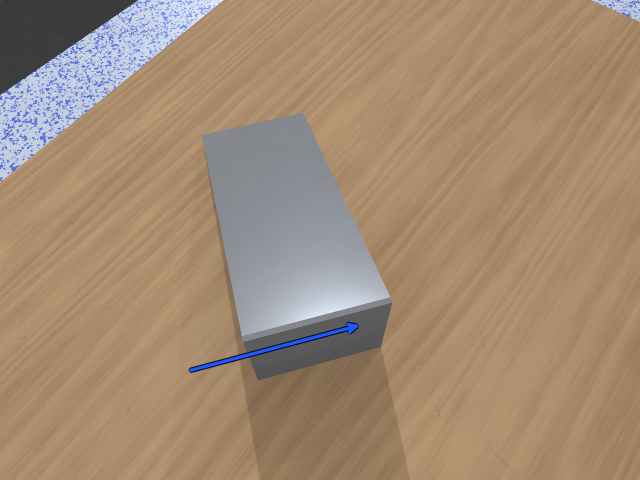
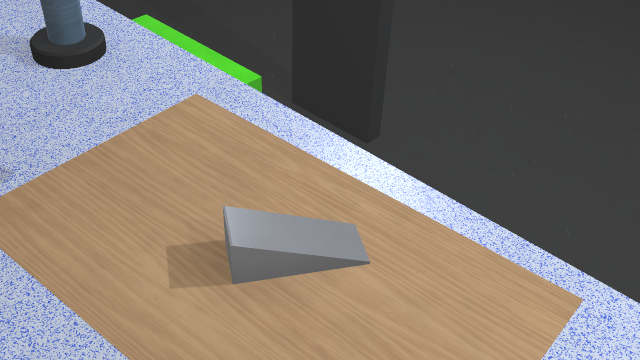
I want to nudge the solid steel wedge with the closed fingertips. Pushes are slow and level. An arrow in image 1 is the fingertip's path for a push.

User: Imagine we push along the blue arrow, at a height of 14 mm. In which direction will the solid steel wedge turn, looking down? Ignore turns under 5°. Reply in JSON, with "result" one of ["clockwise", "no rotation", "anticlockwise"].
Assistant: {"result": "anticlockwise"}
